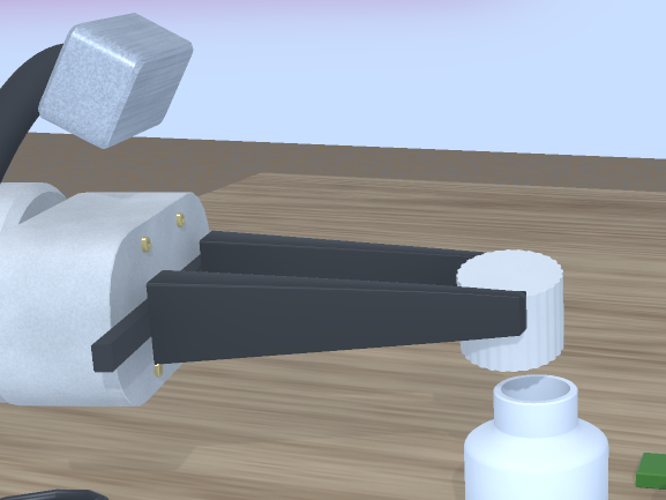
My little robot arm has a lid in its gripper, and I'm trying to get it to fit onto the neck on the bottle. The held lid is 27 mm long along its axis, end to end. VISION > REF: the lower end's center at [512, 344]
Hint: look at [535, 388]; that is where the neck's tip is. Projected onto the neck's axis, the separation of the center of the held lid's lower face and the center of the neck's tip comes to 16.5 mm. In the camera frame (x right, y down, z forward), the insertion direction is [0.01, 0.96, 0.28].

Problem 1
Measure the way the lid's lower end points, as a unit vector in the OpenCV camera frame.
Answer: [0.02, 0.88, 0.48]
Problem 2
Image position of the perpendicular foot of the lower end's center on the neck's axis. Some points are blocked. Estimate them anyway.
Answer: [535, 342]
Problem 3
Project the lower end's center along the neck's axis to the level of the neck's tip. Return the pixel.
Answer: [513, 391]
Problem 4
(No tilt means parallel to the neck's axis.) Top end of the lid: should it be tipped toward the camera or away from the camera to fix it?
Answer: away
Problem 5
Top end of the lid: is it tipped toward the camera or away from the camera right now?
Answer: toward
